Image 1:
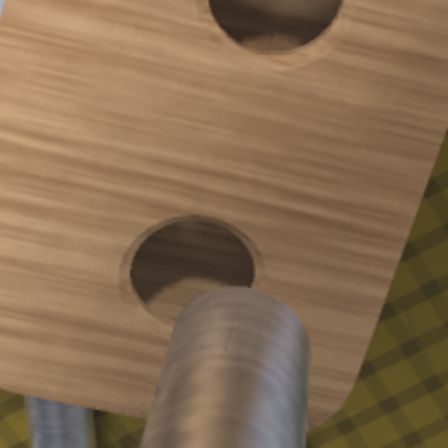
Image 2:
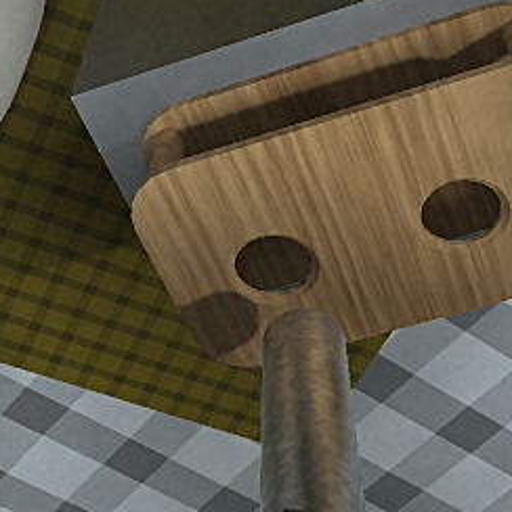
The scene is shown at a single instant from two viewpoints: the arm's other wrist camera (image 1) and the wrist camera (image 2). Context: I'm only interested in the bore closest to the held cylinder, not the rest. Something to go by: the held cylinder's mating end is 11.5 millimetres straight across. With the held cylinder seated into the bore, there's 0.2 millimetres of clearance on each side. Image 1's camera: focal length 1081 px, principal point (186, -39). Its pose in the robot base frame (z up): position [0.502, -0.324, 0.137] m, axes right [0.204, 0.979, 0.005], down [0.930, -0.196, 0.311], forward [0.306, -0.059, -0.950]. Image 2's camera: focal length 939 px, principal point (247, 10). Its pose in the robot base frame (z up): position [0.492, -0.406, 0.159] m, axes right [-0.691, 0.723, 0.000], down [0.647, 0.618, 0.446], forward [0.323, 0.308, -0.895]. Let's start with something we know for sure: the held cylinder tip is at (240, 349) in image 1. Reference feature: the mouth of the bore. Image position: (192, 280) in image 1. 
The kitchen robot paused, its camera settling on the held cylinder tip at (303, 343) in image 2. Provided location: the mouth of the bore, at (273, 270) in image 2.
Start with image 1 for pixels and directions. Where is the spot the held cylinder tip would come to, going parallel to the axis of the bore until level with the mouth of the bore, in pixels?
(233, 260)

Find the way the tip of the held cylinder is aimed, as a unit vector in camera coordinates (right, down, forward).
[0.15, -0.24, 0.96]

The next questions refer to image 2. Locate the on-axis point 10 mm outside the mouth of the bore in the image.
(275, 319)

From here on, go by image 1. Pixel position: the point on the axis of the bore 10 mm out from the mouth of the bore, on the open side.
(193, 350)

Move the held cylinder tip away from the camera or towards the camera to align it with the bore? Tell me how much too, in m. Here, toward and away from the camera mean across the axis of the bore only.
away, 0.0020 m

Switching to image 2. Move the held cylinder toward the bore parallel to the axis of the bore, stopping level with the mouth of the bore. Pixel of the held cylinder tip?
(299, 279)

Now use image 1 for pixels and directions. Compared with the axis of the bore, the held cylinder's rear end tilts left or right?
left

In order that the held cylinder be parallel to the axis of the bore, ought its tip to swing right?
no

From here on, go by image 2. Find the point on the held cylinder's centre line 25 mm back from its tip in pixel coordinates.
(311, 481)

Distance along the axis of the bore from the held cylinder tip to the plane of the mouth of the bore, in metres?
0.0128 m

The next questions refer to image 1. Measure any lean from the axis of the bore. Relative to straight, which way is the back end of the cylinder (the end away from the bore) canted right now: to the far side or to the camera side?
Camera side

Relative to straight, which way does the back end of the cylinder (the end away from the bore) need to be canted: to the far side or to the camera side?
Far side

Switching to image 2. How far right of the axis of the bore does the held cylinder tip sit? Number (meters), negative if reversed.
0.0038

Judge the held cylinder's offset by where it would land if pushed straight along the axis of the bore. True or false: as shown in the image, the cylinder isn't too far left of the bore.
True
